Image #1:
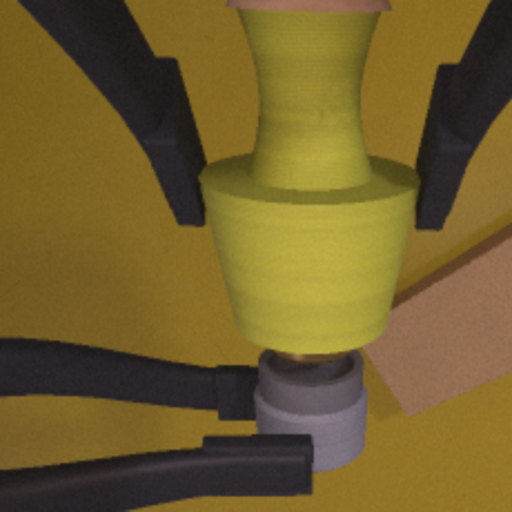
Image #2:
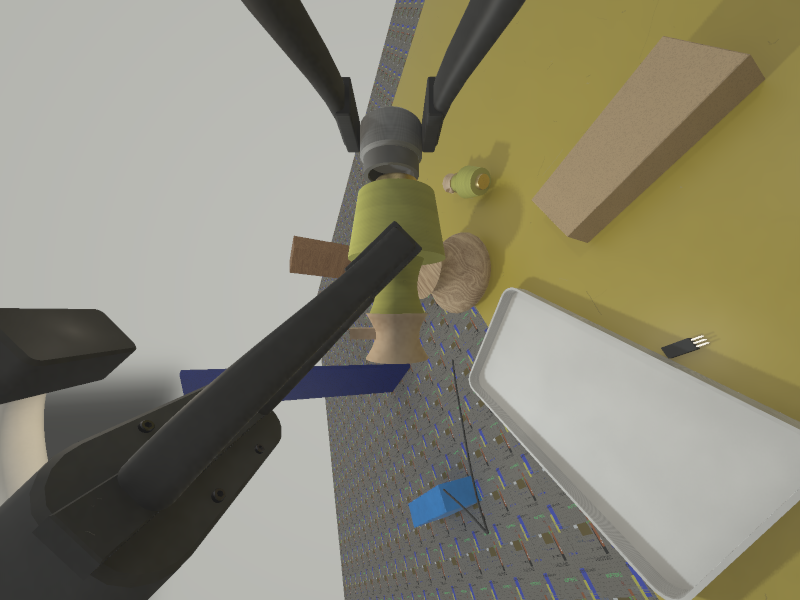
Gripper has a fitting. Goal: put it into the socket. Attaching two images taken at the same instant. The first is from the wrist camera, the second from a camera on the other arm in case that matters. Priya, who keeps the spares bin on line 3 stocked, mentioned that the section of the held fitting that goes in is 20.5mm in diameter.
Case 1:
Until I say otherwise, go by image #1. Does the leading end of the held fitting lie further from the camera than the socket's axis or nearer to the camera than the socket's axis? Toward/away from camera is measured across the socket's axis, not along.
further
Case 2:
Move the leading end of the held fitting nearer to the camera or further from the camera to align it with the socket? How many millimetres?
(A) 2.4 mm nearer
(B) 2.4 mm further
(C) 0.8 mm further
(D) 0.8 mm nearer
A
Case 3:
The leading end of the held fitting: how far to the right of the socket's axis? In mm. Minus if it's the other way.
0.2
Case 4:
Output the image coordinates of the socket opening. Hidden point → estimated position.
(310, 360)
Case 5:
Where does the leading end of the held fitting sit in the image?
(311, 345)
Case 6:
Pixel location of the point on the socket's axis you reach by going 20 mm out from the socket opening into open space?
(310, 275)
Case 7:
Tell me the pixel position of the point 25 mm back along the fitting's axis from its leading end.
(310, 234)
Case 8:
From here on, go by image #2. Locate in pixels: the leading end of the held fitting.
(396, 182)
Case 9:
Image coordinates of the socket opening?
(391, 176)
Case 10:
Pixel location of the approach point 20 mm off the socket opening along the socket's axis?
(391, 219)
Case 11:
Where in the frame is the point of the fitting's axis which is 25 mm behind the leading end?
(396, 235)
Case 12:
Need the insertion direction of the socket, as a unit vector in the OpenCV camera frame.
[-0.01, -1.00, 0.03]
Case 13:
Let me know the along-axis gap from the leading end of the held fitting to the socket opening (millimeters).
2.6 mm
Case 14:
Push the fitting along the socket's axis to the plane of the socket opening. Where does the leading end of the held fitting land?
(396, 177)
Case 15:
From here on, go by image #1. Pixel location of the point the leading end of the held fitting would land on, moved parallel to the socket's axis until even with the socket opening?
(311, 356)
